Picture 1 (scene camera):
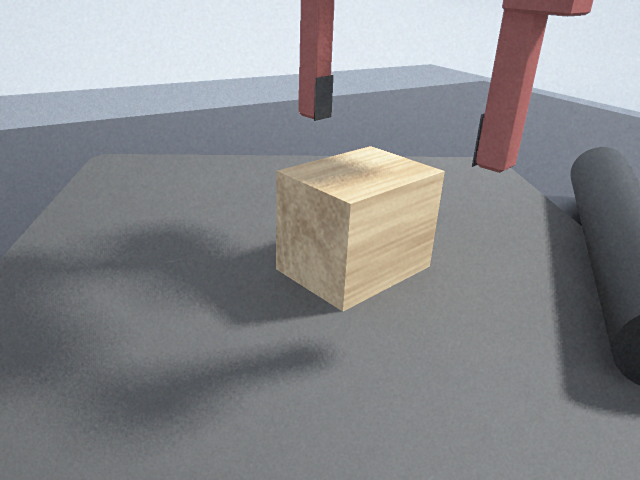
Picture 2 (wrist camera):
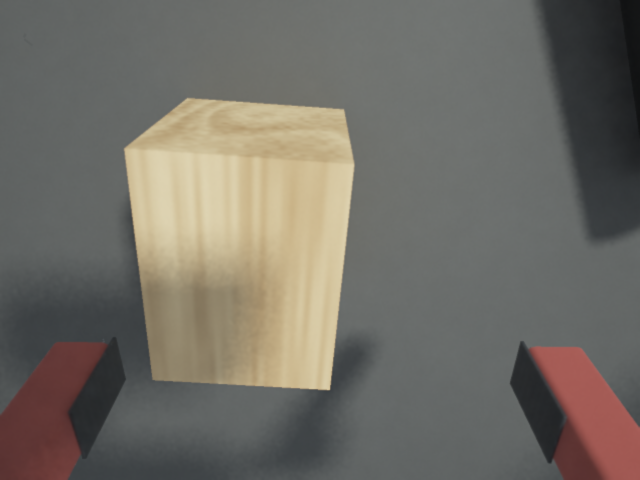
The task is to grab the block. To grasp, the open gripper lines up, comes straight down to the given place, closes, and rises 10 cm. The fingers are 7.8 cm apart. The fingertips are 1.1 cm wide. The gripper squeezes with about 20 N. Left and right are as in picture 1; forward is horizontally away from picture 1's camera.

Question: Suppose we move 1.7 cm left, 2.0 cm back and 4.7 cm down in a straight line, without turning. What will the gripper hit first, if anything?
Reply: The block
